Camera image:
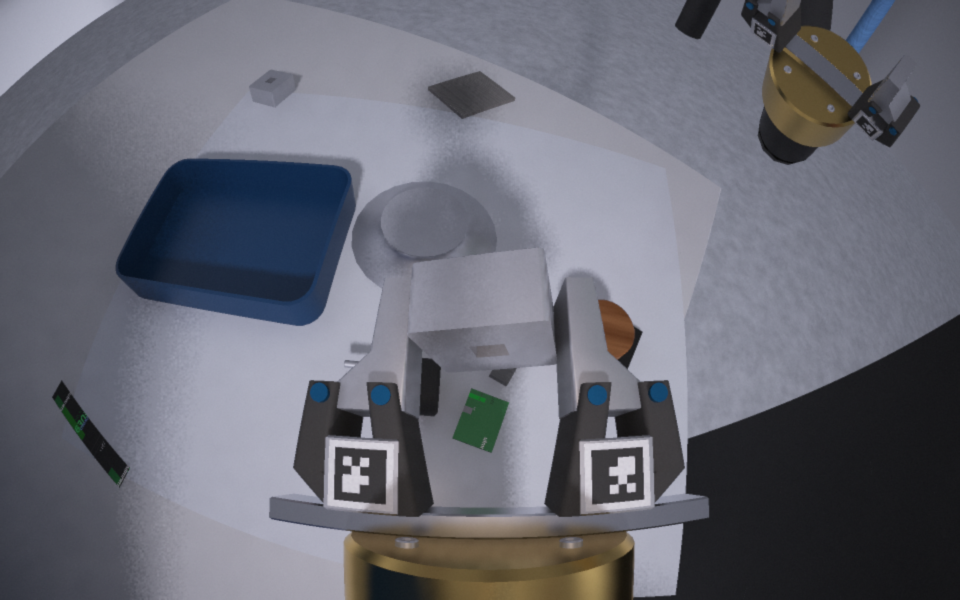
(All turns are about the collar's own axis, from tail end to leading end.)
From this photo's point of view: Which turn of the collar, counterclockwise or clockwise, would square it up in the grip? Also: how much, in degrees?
12 deg clockwise
